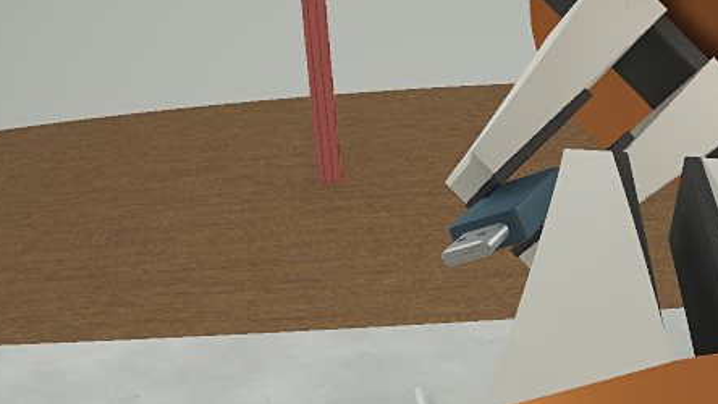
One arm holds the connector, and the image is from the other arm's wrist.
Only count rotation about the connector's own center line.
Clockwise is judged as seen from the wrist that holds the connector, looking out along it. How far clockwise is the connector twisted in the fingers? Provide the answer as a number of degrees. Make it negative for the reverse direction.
-23.8
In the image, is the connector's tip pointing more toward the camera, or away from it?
toward
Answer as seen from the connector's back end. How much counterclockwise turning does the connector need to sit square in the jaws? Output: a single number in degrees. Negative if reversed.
-23.8
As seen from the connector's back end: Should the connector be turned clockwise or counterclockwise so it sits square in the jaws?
clockwise
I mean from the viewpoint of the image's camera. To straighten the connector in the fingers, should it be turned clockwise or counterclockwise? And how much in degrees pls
23.8° counterclockwise
